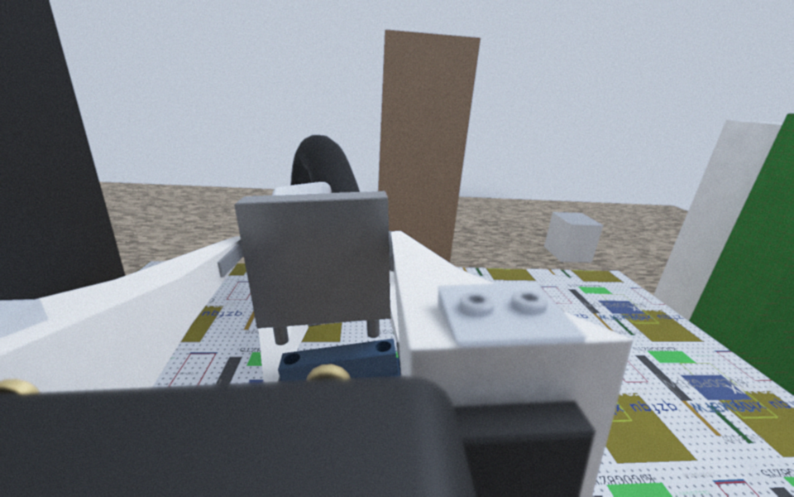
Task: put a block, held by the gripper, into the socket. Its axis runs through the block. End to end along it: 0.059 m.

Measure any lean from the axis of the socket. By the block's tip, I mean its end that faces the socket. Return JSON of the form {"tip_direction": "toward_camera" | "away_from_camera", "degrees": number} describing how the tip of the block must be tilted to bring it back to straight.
{"tip_direction": "away_from_camera", "degrees": 3}
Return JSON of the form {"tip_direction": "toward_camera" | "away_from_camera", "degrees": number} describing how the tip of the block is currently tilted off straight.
{"tip_direction": "toward_camera", "degrees": 3}
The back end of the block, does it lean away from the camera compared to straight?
Yes
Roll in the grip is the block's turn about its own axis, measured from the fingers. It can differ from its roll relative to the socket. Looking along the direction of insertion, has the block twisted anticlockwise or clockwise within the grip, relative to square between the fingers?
anticlockwise
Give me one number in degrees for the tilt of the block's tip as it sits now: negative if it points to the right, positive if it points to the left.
+5°
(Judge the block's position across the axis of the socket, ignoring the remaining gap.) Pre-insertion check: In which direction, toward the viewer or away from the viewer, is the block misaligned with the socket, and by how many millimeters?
Away from the viewer, 4.9 mm
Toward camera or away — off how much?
4.9 mm away from the camera.
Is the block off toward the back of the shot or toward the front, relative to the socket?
Toward the back
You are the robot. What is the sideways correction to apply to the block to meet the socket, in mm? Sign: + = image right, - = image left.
+2.6 mm
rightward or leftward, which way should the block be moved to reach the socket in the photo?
rightward
